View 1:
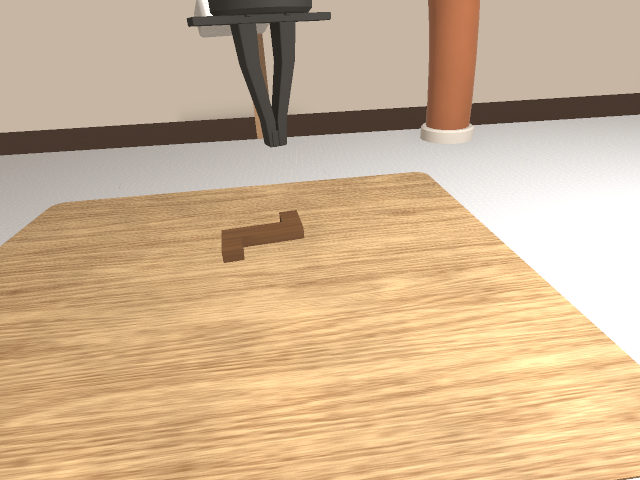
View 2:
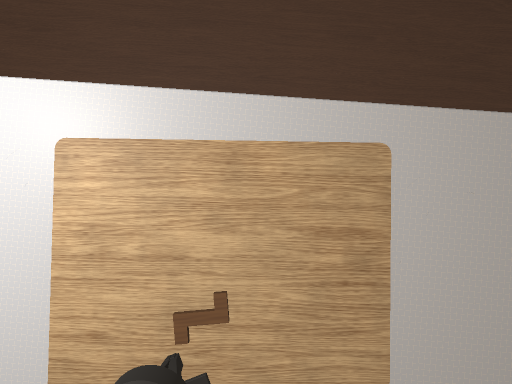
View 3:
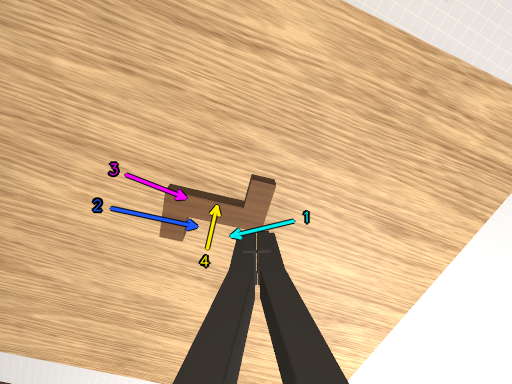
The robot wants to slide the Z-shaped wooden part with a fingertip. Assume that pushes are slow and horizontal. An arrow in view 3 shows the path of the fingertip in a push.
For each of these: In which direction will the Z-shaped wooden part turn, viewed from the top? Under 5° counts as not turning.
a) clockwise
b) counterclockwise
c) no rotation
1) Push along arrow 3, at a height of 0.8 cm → c
